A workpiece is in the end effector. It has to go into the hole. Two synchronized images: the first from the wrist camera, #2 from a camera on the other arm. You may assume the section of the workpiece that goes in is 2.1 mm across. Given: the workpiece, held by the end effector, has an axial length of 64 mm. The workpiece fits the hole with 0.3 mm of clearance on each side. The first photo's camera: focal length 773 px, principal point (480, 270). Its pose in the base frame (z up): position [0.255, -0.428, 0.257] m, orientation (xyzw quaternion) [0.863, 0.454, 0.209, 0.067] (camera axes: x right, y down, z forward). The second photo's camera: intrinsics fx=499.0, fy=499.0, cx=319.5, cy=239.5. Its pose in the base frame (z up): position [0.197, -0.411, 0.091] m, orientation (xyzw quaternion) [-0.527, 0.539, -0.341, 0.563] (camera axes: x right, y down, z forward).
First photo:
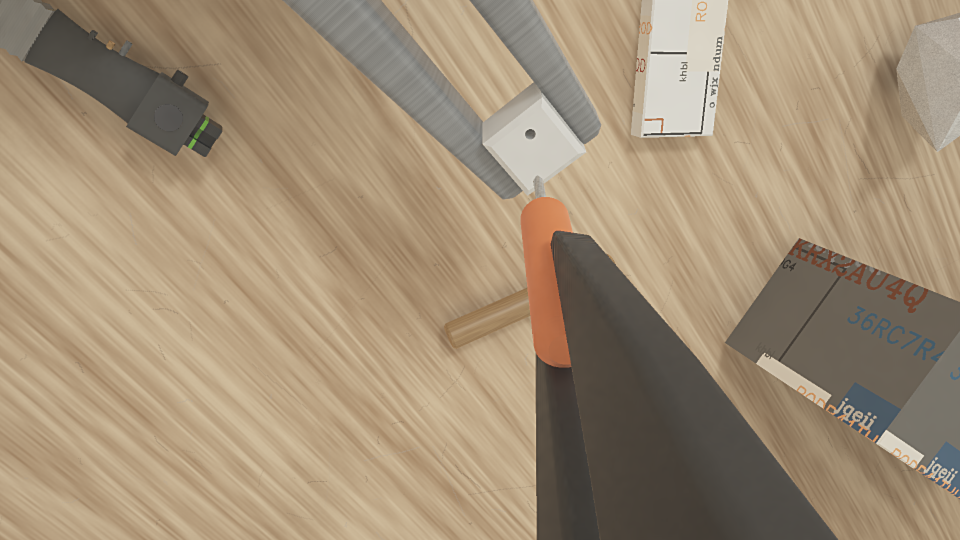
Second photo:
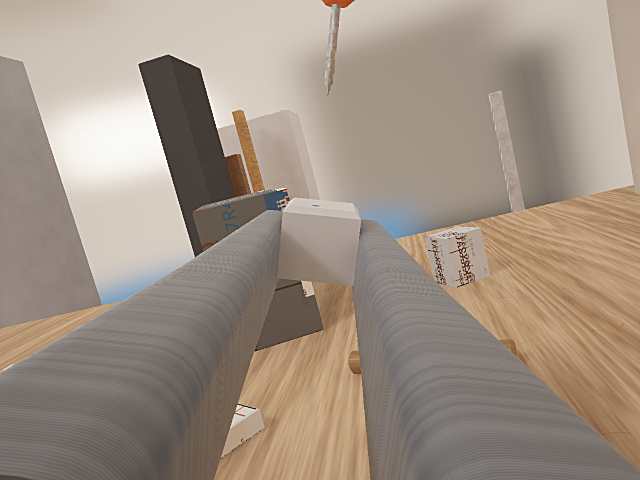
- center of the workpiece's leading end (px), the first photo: (537, 175)
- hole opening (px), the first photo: (530, 134)
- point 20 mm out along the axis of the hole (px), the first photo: (535, 164)
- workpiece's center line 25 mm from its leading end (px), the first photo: (546, 227)
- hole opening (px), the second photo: (316, 205)
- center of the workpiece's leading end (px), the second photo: (327, 95)
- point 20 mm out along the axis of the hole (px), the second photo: (324, 121)
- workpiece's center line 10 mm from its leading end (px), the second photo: (331, 49)
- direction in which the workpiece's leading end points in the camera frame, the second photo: [-0.10, 0.97, 0.21]
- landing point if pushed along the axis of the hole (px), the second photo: (316, 205)
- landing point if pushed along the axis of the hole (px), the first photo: (530, 134)
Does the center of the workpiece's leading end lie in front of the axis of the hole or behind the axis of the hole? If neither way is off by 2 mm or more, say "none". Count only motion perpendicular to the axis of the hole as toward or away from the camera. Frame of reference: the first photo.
none
